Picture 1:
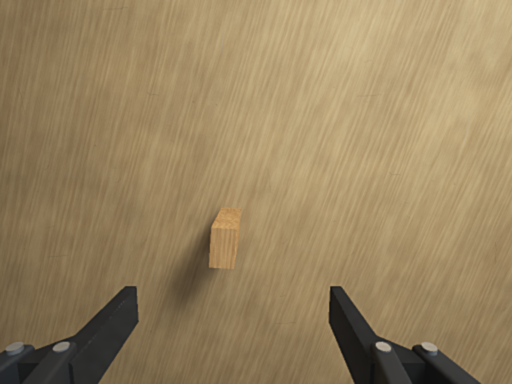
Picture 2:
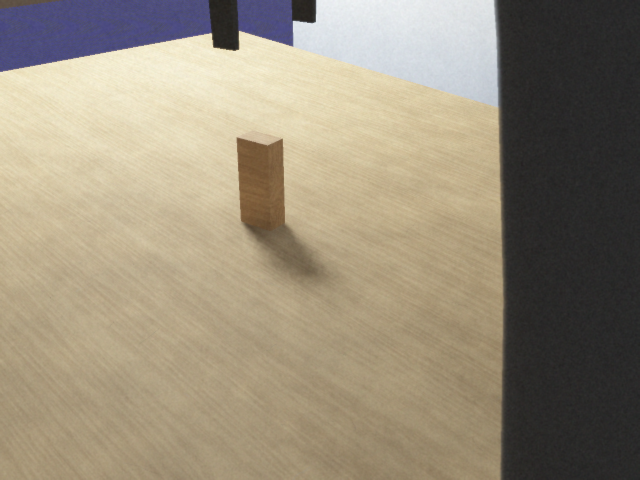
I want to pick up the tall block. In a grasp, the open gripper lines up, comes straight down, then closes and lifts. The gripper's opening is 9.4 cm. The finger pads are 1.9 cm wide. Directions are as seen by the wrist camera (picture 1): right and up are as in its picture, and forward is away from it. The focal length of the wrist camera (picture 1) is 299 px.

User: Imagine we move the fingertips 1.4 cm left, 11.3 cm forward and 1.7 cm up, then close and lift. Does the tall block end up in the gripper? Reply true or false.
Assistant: true

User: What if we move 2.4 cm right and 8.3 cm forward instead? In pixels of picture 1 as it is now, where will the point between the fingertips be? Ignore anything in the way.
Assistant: (272, 263)

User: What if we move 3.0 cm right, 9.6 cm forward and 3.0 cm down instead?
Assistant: (279, 296)

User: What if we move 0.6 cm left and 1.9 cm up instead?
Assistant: (220, 265)

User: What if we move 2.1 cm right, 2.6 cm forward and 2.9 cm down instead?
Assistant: (273, 337)

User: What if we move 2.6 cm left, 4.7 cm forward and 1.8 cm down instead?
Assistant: (199, 304)

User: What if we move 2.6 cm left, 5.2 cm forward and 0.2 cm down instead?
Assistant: (201, 277)

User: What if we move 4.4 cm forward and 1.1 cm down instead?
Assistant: (238, 296)

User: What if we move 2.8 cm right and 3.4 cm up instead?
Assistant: (290, 235)
